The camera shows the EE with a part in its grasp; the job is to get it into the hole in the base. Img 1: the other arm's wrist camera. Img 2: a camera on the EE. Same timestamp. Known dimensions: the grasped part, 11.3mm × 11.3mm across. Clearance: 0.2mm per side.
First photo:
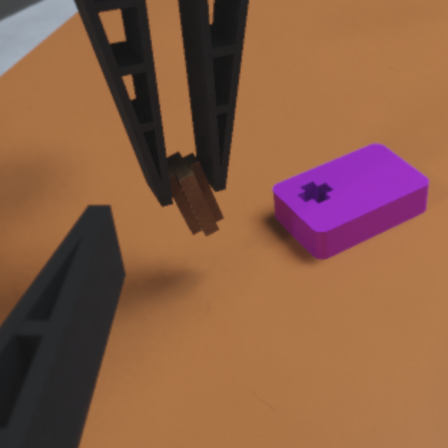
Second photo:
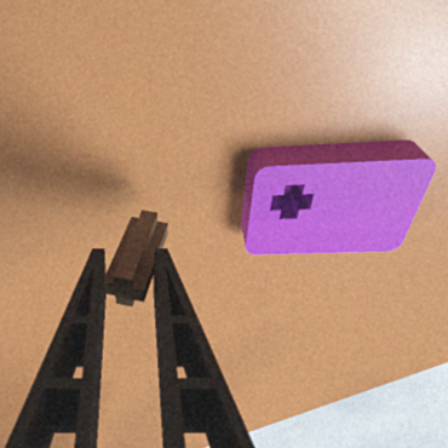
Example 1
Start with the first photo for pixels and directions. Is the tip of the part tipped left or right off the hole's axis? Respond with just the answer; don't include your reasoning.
right
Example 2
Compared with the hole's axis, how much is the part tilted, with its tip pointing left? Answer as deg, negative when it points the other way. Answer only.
-9
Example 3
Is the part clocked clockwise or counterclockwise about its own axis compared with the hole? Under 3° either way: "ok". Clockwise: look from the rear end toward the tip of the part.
clockwise
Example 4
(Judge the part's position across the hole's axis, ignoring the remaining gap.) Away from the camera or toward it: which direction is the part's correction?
Away from the camera.
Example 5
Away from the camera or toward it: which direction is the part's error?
Toward the camera.
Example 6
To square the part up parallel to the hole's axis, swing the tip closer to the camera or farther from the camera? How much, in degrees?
closer, 11°
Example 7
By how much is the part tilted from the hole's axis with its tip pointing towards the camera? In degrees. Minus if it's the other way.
-11
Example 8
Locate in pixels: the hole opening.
(315, 192)
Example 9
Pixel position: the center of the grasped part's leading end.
(205, 222)
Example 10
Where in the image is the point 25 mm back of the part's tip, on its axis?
(181, 170)
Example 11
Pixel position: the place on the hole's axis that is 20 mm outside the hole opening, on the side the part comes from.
(313, 144)
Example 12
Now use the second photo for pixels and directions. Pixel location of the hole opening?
(291, 202)
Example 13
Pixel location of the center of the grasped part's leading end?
(149, 225)
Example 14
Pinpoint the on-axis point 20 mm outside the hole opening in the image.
(307, 243)
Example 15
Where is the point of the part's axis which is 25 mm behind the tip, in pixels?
(125, 286)
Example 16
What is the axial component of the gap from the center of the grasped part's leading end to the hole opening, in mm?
8 mm
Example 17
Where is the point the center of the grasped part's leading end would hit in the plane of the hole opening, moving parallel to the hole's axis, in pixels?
(150, 211)
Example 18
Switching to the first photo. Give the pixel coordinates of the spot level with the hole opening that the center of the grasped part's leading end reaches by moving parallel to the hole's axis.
(209, 240)
